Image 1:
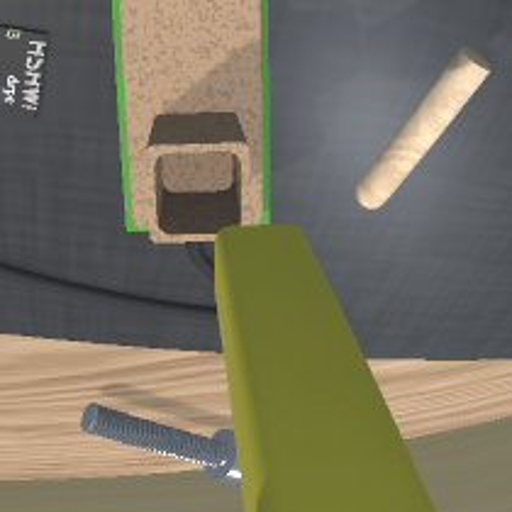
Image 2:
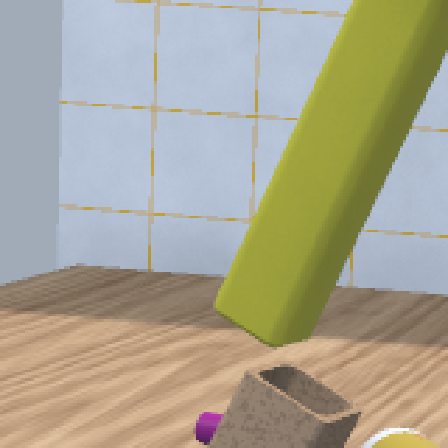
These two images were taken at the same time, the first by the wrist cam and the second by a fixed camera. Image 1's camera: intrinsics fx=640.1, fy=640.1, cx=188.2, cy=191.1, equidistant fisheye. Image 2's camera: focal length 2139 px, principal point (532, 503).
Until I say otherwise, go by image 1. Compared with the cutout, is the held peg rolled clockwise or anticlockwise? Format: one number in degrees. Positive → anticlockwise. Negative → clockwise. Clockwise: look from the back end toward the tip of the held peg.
-1
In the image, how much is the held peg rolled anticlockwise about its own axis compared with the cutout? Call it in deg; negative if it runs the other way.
-1
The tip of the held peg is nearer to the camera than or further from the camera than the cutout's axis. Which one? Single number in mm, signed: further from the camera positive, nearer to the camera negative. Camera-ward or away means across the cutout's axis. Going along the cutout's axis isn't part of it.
13
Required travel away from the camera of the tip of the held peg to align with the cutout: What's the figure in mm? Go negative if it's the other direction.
-13
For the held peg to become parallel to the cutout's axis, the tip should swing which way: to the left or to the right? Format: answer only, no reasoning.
right
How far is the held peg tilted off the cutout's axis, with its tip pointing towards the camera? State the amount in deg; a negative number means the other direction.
1
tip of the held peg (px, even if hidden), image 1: (258, 263)
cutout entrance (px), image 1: (198, 193)
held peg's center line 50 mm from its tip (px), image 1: (303, 418)
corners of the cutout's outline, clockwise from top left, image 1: (153, 153), (241, 150), (242, 232), (157, 235)
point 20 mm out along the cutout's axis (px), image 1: (199, 228)
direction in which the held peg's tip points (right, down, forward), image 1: [-0.03, -0.32, 0.95]
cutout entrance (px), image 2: (305, 390)
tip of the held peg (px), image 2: (260, 325)
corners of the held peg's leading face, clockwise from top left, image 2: (213, 311), (248, 303), (305, 340), (272, 349)
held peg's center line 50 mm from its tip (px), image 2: (357, 119)
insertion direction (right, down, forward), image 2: [-0.47, 0.82, 0.32]
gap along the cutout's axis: 11 mm
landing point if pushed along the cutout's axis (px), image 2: (238, 368)
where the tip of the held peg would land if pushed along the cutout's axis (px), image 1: (253, 243)
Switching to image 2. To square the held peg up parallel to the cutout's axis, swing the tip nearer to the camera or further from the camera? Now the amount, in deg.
nearer, 1°
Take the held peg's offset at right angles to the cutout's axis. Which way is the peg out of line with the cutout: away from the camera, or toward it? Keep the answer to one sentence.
It is out of line toward the camera.
